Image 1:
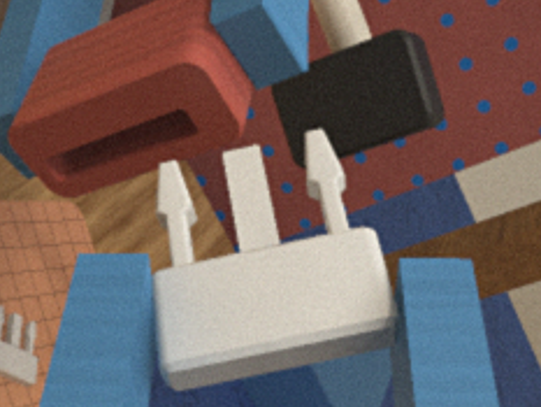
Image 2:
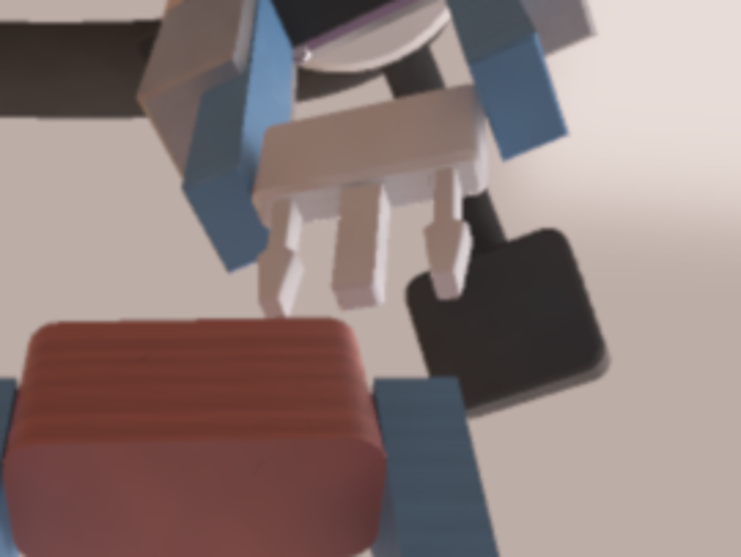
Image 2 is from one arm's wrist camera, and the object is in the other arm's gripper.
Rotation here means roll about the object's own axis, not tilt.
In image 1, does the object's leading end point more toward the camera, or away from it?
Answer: away
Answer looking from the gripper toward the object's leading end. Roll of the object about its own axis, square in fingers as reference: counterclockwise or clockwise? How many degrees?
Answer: counterclockwise, 7°
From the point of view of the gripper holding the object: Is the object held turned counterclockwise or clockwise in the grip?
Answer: counterclockwise
